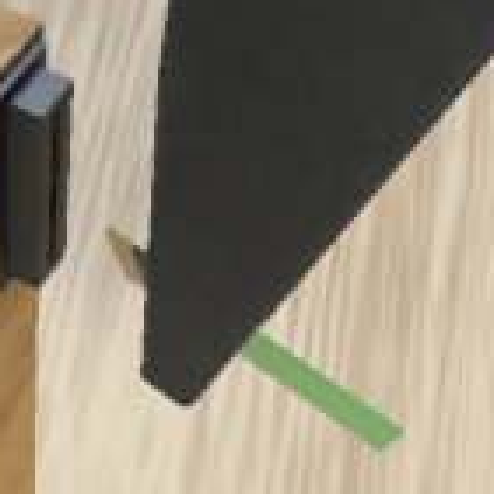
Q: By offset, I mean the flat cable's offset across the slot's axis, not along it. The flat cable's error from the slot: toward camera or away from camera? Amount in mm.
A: Away from camera, 4.9 mm.
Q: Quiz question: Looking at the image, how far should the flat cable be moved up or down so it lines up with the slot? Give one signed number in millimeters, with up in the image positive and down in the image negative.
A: +3.8 mm
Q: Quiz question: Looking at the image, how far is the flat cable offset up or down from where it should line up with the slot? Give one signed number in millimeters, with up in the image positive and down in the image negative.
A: -3.8 mm
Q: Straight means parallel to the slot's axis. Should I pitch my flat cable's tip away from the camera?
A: Yes.
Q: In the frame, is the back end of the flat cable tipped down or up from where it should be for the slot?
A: down
